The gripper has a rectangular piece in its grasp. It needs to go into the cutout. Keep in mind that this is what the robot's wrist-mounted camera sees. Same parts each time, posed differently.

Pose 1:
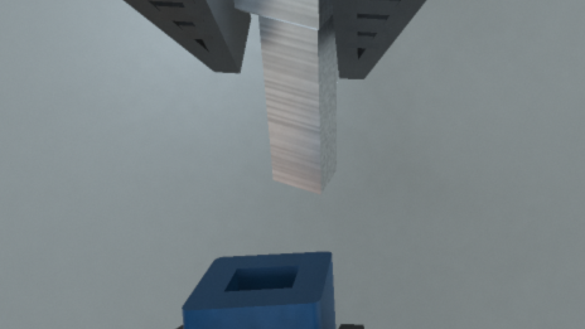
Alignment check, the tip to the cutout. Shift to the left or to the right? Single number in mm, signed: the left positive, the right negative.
9
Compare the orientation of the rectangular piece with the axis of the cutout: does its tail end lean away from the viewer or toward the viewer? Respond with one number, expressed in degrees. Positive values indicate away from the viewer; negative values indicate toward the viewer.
-29
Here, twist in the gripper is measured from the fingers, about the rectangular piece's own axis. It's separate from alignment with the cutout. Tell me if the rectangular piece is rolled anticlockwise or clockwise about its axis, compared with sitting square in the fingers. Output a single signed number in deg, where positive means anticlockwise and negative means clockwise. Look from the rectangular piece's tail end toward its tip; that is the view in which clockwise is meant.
-20
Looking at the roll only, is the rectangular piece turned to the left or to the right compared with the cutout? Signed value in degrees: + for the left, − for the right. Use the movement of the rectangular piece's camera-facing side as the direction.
20
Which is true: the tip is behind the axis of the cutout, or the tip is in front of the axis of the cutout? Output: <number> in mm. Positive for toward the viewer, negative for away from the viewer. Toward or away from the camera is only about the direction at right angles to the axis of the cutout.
-20
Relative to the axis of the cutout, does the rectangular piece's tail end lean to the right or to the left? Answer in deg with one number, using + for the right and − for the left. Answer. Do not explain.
-1
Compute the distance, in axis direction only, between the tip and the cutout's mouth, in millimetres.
12

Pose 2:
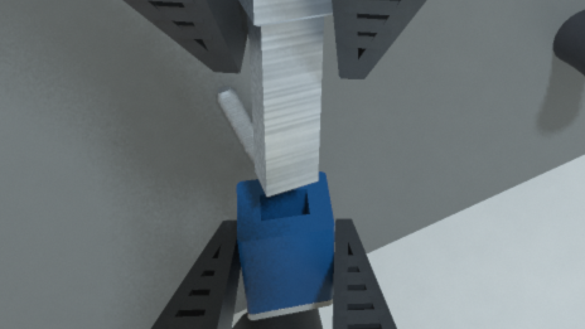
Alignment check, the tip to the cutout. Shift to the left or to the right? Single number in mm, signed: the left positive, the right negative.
1
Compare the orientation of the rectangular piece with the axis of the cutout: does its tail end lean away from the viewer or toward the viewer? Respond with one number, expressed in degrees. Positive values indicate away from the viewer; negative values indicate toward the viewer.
1
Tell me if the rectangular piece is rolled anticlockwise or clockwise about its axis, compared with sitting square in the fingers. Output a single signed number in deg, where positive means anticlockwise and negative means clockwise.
28
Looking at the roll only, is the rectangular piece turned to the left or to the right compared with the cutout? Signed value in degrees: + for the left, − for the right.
-15
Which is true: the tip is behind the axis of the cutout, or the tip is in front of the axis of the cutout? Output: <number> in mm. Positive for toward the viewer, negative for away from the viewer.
12
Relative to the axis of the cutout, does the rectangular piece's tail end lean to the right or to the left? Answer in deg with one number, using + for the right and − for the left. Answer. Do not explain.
2
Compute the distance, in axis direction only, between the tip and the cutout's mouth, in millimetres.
23

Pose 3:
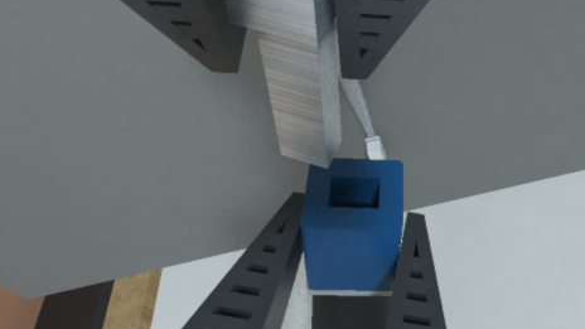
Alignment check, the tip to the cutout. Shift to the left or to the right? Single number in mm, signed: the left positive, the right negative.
-10
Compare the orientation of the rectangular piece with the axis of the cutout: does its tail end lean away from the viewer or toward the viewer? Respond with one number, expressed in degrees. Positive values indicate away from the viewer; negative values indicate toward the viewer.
-5
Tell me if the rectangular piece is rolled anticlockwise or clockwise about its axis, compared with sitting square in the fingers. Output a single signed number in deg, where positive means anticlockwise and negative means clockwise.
-18
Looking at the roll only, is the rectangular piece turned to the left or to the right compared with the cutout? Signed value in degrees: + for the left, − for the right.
18
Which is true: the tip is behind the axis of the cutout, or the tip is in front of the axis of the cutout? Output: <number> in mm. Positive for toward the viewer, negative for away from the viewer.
-5
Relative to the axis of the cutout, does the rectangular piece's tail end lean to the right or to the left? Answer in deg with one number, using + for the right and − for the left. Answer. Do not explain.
-2
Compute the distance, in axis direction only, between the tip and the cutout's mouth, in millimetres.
11

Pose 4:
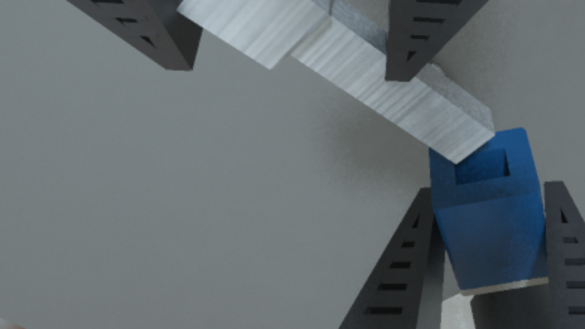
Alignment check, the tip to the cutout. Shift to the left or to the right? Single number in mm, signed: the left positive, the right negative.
0
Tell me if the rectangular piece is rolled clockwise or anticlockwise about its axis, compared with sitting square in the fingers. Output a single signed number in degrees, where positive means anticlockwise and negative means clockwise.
1
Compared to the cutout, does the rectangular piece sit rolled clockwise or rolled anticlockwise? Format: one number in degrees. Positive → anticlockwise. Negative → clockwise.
0
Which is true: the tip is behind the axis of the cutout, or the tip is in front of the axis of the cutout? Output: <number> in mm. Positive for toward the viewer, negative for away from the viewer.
0
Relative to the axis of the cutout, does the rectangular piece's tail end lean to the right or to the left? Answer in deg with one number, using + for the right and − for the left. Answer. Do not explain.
-34
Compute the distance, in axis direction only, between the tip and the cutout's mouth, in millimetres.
9

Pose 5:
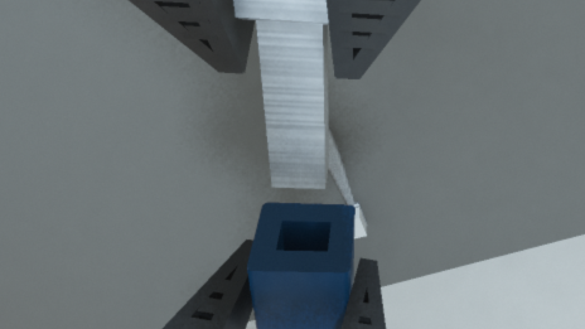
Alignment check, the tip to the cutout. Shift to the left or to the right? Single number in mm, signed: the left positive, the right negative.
0
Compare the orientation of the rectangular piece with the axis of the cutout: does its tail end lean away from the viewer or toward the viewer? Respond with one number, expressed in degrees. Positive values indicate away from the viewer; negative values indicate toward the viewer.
0
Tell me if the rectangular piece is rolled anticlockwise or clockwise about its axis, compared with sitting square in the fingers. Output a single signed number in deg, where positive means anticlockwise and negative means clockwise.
0
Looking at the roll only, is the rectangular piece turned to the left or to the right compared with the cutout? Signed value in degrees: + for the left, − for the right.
0
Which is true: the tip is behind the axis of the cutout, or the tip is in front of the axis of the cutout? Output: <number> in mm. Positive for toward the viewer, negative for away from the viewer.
0
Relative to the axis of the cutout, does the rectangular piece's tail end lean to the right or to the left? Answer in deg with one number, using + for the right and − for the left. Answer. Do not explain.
0
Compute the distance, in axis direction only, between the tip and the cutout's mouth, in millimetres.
21

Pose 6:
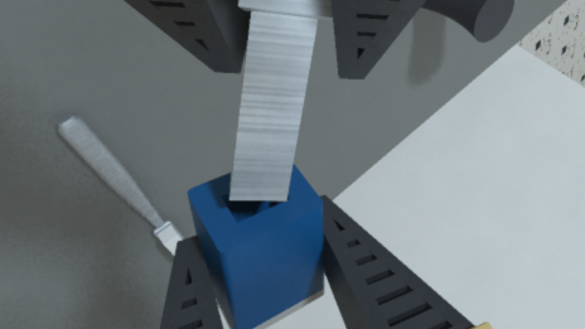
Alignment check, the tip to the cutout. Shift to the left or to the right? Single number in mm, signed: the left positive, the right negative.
1
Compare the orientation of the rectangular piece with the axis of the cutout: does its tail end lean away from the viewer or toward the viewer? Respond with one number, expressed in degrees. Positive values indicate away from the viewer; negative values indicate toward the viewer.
5
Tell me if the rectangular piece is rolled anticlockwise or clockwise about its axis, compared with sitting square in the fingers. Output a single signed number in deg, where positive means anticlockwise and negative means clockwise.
12
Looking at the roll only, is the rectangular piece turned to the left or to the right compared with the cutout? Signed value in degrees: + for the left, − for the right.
24
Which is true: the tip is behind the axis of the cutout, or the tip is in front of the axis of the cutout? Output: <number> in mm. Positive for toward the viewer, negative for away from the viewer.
2
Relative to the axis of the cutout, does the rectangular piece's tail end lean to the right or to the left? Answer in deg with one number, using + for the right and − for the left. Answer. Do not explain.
11
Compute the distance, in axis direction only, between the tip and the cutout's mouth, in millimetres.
5

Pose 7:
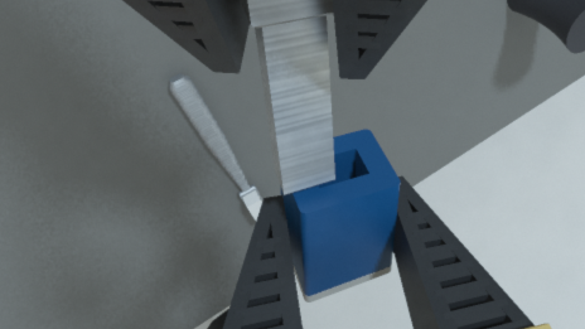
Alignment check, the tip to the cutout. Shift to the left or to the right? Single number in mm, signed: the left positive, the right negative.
-7
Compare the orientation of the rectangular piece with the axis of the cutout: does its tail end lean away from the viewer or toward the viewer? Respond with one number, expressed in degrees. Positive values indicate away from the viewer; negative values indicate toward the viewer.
1
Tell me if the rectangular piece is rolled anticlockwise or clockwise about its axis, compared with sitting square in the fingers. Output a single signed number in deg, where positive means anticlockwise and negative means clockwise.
24
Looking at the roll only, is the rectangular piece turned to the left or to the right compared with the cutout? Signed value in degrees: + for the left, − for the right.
1
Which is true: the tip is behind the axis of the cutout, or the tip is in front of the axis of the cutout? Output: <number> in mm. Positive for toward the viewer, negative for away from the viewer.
4
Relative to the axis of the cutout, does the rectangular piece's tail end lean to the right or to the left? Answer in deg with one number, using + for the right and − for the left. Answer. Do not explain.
-2
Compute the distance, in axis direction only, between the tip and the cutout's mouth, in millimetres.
2
